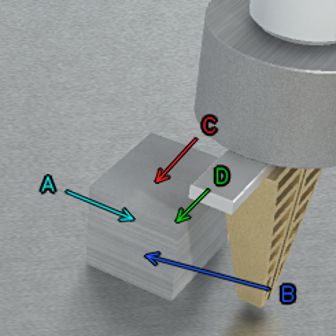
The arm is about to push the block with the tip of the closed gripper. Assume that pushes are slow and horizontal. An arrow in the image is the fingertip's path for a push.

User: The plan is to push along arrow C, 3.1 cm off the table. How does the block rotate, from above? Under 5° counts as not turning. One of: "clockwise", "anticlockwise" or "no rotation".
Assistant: anticlockwise
